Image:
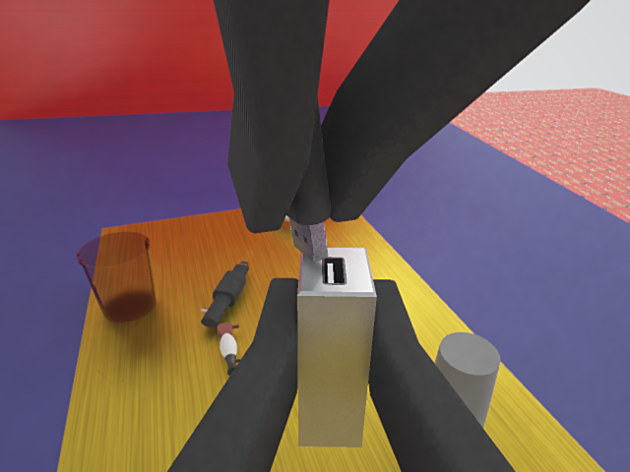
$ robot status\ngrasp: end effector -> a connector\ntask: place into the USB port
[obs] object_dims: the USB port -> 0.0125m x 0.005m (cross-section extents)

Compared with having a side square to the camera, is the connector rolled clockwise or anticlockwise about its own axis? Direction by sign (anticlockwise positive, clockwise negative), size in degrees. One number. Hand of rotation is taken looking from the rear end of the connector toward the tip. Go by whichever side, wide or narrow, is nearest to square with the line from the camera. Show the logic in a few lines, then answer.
Across its tip, its midline runs from (303,254) to (317,249)
Square to the camera, that would run from (302,252) to (318,250)
So it's rolled about 25° anticlockwise
Answer: 25

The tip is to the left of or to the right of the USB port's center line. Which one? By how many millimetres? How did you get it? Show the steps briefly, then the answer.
Tip at (310,251), USB port at (333,270)
Gap along the axis ≈ 1.3 mm
Pushed straight in, it lands at (310,255)
Its miss has a component of 23.6 px to the left
Scale that way ≈ 3.7 px/mm
Offset = 23.6 / 3.7 = 6.4 mm
Answer: left, 6.4 mm

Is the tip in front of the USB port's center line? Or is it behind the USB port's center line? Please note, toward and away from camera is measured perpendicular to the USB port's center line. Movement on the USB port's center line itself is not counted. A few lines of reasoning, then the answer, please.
Tip at (310,251), USB port at (333,270)
Gap along the axis ≈ 1.3 mm
Pushed straight in, it lands at (310,255)
Its miss has a component of 13.8 px away from the viewer
Scale that way ≈ 1.9 px/mm
Offset = 13.8 / 1.9 = 7.3 mm
Answer: behind

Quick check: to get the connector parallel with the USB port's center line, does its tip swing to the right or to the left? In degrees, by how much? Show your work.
Tip at (310,251)
10 mm back along its center line: (305,219)
If it were straight, that would be at (311,219)
The difference has a component of 5.2 px to the left
At about 3.76 px/mm, that's 5.2 / 3.76 = 1.4 mm
Its rear end leans asin(1.4 / 10) = 8° that way, so its tip points to the right
Answer: left, 8°

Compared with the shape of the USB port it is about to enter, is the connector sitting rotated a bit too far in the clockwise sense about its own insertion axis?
No

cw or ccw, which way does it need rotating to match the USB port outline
cw

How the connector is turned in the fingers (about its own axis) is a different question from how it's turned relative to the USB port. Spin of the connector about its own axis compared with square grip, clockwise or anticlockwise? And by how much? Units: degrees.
anticlockwise, 4°
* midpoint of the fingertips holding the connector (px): (294,189)
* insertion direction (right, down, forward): [-0.01, 0.89, 0.46]
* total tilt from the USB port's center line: 8°
